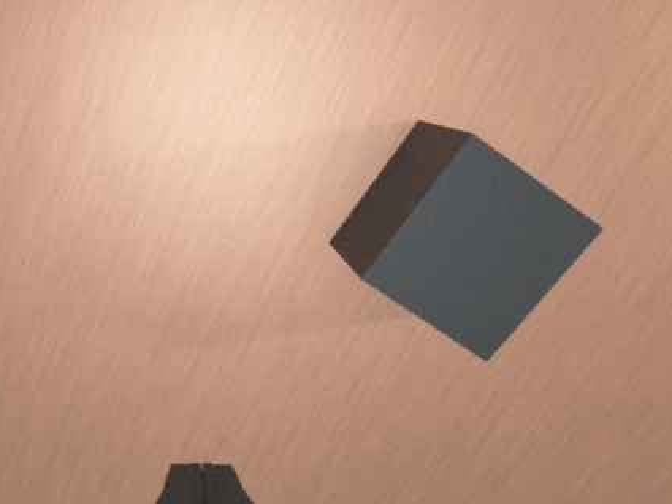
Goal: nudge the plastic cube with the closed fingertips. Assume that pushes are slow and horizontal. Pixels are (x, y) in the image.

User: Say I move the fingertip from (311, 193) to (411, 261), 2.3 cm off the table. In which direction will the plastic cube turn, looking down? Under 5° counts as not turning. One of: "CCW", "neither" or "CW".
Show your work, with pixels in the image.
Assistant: In the image, it goes mostly right.
The center of mass is at (451, 236). Projected to the push's height, it's at (457, 240).
The push's line passes below the center of mass.
Pushing right, below the center of mass, turns it counterclockwise.
Answer: CCW
